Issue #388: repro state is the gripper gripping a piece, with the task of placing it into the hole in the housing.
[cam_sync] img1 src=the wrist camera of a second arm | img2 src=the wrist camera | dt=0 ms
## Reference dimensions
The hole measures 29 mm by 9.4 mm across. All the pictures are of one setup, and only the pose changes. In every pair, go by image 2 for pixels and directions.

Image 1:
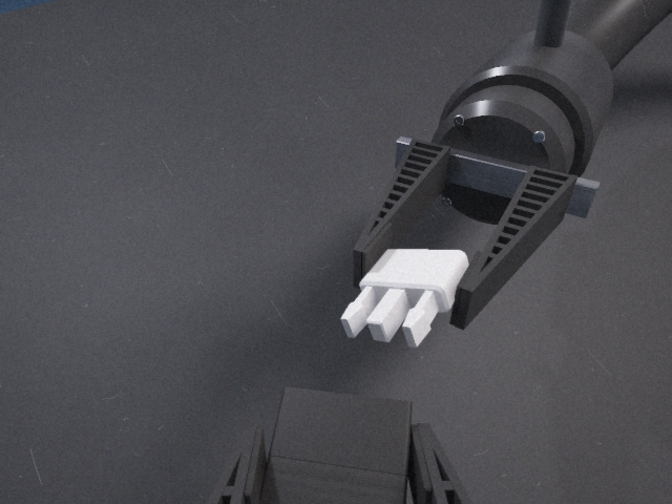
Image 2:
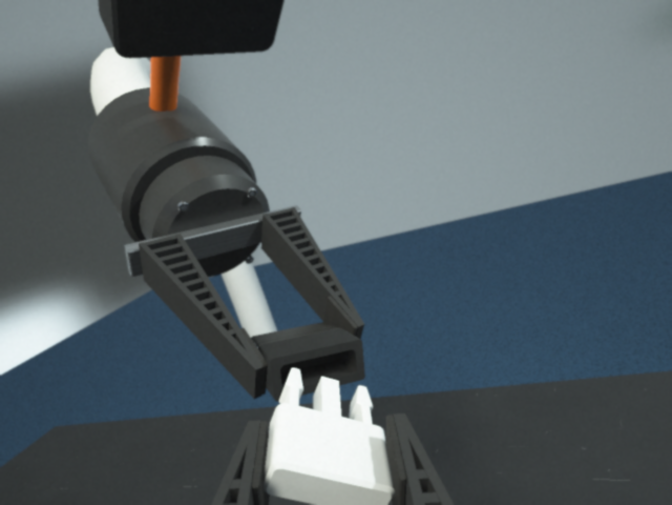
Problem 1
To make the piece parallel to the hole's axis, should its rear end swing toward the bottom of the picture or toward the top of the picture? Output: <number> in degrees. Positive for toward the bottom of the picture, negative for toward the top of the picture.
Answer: -18
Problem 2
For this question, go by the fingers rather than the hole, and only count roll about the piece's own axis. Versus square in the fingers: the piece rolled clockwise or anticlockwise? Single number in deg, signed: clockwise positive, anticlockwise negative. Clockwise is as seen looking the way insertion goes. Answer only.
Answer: 21
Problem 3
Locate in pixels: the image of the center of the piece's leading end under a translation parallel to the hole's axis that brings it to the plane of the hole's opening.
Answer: (303, 366)

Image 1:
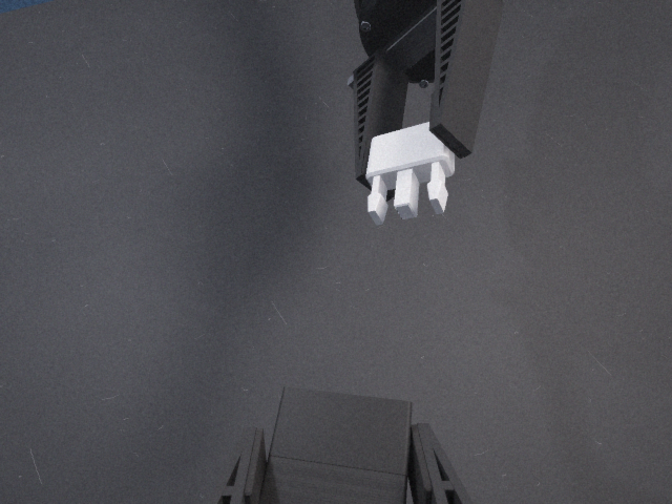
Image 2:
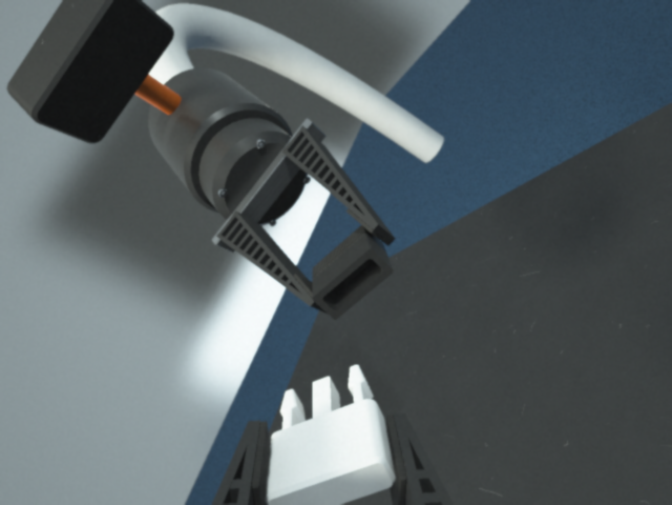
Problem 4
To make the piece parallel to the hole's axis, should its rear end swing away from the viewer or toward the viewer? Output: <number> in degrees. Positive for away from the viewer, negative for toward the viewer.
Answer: 0
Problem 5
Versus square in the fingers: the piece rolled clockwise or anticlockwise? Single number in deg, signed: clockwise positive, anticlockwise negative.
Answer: -22
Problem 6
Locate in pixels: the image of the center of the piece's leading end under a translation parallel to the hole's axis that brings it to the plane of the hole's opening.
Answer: (322, 290)

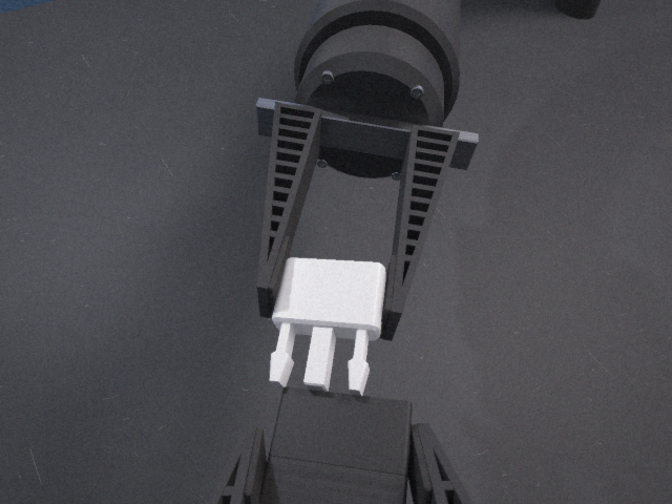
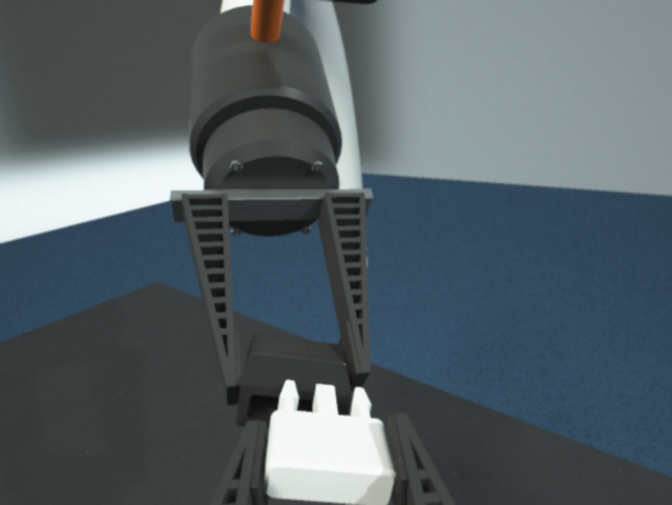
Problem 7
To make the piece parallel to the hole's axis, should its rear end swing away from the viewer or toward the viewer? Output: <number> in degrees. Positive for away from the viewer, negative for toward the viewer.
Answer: 4
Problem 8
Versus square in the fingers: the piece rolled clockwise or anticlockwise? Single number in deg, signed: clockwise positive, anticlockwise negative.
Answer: 11
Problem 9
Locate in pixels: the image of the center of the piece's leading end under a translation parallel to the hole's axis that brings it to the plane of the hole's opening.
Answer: (323, 394)

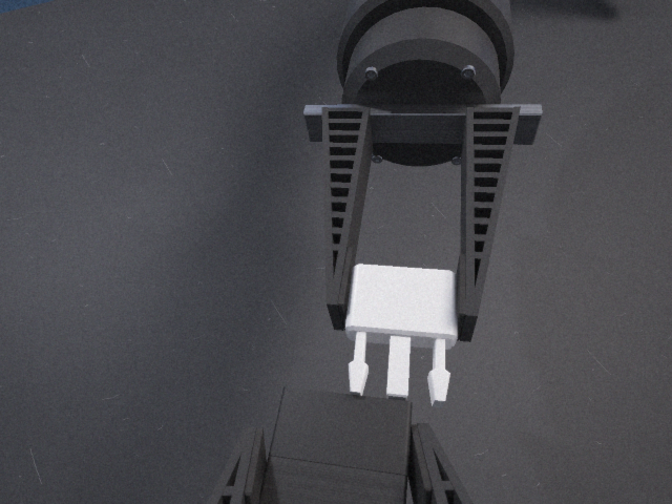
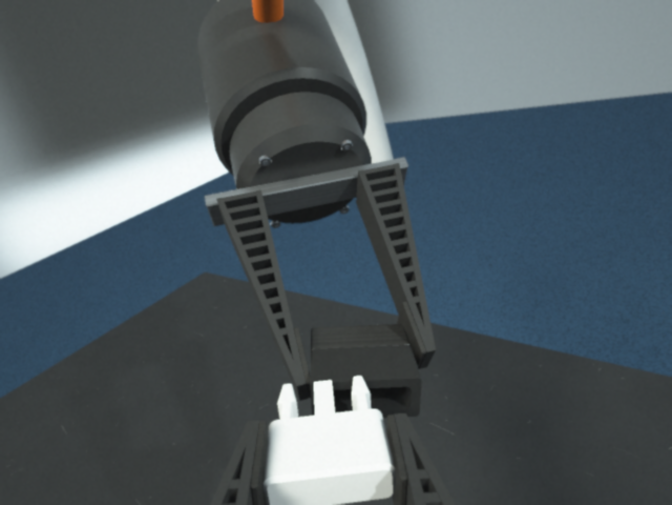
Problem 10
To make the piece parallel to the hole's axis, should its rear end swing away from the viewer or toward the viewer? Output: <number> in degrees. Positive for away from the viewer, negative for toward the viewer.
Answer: 4
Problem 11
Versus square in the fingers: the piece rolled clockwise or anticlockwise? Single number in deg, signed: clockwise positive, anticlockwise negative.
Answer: -4
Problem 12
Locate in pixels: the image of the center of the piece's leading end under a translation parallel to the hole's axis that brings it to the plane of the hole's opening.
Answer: (323, 389)

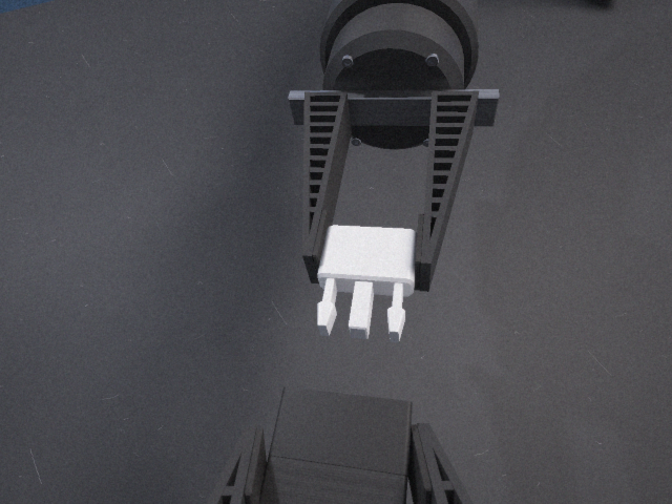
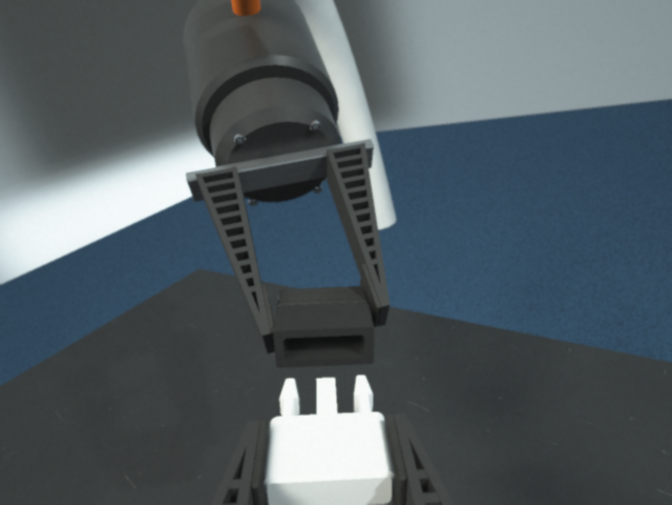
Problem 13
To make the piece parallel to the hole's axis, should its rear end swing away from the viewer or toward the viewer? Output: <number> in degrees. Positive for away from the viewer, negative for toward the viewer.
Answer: 0
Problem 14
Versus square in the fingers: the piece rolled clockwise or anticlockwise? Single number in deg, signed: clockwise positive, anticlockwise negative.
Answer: 0
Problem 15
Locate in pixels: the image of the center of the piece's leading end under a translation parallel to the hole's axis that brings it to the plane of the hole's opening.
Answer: (324, 347)
